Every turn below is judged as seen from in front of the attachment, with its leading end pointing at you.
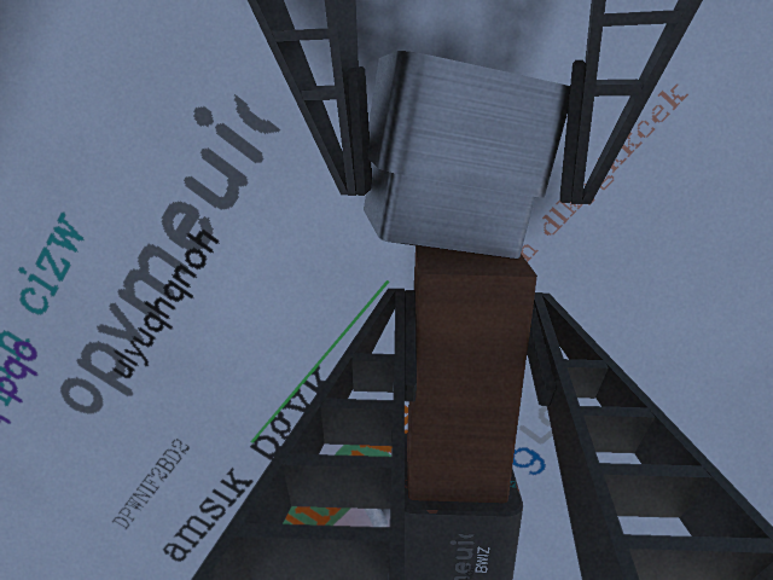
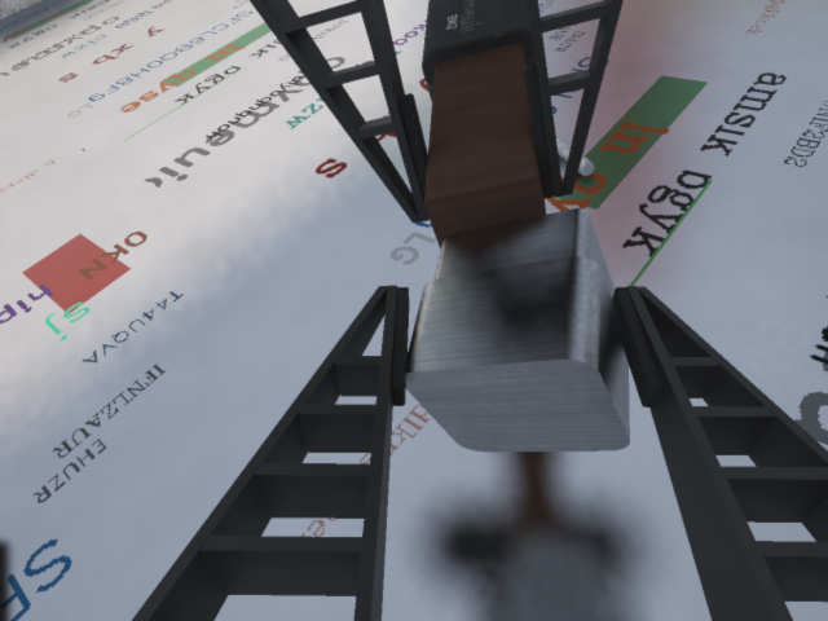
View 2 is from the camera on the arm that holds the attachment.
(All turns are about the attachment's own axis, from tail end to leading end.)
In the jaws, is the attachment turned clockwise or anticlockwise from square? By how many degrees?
26° clockwise
